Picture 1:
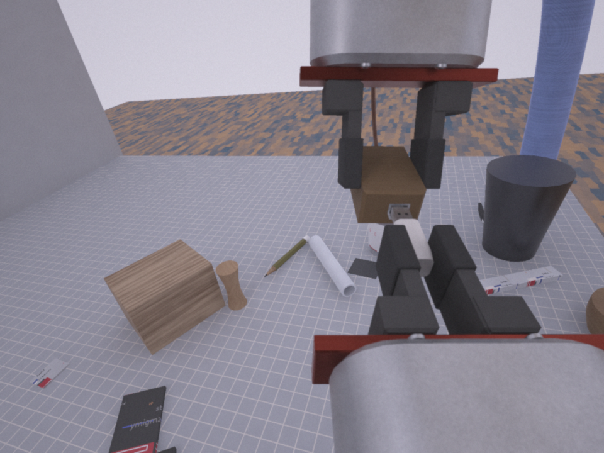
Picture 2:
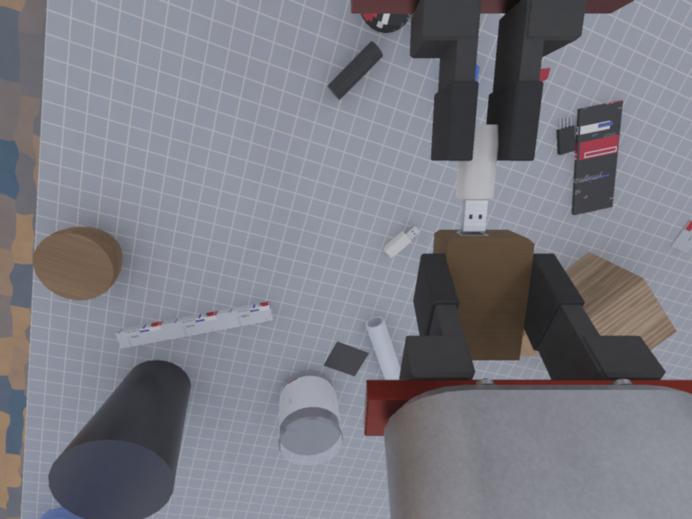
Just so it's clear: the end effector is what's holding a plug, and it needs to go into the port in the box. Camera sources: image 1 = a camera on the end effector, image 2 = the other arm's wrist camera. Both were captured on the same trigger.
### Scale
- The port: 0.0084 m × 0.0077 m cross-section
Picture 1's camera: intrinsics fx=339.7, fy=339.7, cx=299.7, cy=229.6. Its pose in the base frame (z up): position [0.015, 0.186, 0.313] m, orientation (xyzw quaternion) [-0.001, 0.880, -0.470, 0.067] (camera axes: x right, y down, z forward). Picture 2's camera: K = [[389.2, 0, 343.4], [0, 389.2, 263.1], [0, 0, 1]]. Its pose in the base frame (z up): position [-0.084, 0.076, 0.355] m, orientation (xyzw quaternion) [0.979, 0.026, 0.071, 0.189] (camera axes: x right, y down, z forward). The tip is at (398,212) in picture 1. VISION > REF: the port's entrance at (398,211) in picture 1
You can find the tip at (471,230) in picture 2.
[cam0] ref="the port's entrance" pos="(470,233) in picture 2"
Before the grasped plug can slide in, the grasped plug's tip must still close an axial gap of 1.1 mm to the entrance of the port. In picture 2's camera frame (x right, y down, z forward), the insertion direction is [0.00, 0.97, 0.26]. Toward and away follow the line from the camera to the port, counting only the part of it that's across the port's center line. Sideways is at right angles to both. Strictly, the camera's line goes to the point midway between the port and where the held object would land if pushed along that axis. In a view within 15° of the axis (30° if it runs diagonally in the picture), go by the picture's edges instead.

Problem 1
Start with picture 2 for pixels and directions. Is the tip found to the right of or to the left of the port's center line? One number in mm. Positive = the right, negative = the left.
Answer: 0.0

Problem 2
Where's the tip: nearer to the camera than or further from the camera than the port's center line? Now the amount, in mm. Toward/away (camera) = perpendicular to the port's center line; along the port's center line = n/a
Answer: 0.0 mm
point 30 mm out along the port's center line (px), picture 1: (413,253)
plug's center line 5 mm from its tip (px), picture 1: (400,219)
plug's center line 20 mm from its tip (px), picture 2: (475,176)
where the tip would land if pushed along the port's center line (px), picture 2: (470,233)
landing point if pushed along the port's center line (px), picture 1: (398,211)

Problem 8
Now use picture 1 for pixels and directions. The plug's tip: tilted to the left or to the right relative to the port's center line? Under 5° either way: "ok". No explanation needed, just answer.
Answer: ok
